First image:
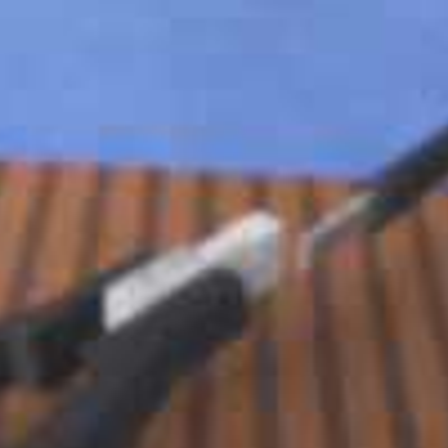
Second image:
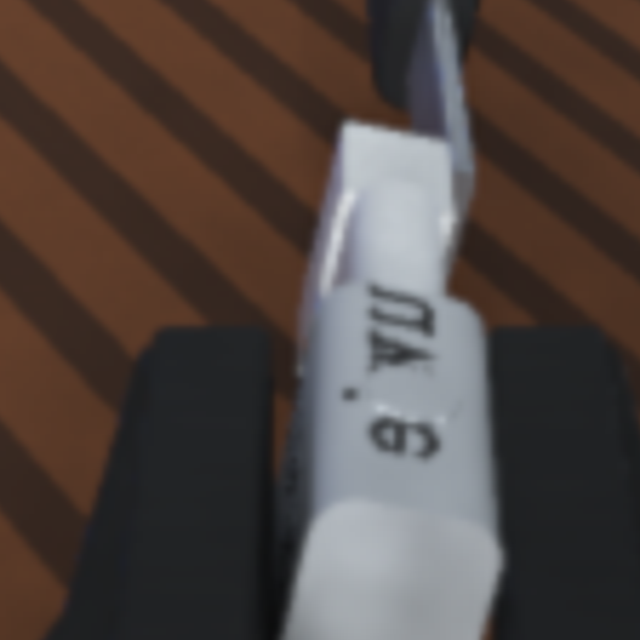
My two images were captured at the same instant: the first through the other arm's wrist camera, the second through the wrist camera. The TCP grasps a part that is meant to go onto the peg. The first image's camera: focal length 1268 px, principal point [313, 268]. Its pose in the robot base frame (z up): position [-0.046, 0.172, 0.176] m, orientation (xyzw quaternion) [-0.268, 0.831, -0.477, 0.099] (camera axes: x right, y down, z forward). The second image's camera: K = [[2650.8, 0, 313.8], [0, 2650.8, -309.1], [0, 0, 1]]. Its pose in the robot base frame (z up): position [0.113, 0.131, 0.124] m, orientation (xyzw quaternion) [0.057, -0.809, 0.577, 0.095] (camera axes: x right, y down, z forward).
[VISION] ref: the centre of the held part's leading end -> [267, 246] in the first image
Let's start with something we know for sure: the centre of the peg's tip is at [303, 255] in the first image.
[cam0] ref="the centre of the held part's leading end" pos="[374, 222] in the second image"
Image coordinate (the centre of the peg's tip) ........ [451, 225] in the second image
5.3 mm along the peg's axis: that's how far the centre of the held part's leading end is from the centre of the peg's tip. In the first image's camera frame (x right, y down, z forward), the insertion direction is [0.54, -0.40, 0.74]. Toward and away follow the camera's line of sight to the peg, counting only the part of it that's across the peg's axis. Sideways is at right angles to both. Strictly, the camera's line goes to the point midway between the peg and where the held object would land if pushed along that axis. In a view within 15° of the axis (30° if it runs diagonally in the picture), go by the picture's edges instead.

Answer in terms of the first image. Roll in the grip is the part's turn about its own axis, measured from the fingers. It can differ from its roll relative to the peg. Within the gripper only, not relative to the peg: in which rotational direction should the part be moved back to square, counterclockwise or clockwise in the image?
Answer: Counterclockwise

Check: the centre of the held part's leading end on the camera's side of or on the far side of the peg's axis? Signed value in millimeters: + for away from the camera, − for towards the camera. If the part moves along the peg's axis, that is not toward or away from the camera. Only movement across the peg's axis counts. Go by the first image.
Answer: 2.7

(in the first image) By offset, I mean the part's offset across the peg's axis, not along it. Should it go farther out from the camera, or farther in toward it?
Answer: Farther in toward the camera, 2.7 mm.

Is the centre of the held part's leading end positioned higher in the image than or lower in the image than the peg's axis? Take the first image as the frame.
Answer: Higher

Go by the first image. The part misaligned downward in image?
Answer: No

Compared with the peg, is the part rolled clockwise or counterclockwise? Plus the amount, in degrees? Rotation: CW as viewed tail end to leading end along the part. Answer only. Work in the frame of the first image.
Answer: Counterclockwise, 1°

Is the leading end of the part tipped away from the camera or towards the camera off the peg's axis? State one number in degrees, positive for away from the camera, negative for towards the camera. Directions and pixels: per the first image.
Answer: -1
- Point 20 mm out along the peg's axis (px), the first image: [252, 291]
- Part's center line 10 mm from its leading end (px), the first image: [240, 264]
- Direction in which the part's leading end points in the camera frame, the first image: [0.57, -0.39, 0.72]
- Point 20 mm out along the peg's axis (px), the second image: [471, 381]
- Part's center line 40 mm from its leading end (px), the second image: [376, 582]
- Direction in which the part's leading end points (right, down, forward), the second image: [0.02, -0.32, 0.95]
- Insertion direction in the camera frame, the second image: [-0.02, -0.33, 0.94]
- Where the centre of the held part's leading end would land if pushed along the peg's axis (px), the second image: [371, 185]
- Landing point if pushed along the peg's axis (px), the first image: [280, 237]

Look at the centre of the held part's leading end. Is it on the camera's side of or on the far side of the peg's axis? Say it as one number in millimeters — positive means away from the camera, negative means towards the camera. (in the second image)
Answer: -4.0

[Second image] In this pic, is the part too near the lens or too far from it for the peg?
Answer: Too near
